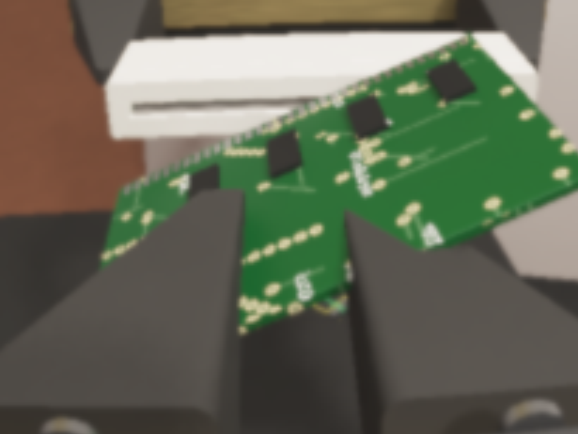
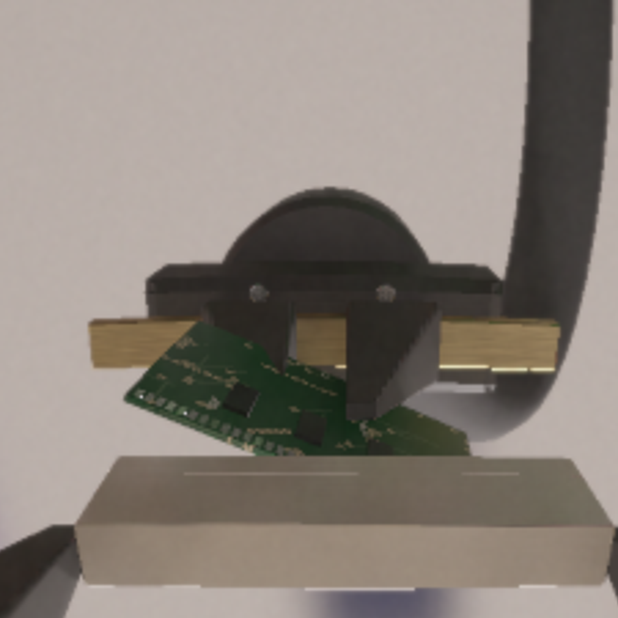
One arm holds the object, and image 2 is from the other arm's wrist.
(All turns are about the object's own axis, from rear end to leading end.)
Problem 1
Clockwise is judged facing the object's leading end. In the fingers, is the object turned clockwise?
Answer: yes
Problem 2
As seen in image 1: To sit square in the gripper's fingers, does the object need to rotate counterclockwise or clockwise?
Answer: clockwise
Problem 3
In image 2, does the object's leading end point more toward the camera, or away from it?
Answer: toward
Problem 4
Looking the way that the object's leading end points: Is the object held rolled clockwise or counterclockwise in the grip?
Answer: counterclockwise
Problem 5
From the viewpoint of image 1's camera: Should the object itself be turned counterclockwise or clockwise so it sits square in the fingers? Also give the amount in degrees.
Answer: clockwise, 23°
